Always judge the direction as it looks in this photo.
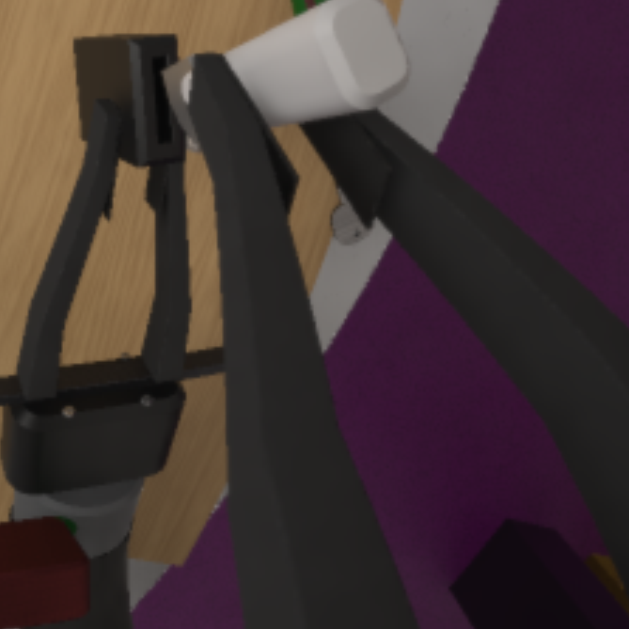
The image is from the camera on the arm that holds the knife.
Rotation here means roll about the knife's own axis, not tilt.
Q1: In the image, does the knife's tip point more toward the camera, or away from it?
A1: Away
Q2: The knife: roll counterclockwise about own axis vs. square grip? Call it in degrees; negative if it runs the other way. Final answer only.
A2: +22
